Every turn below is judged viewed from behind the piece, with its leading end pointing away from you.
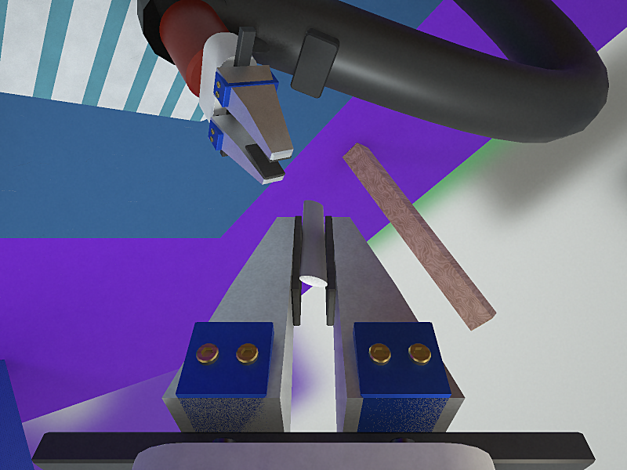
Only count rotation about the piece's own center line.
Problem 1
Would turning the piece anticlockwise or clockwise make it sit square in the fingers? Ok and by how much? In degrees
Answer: anticlockwise, 19 degrees
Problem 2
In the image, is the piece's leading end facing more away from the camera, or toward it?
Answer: away
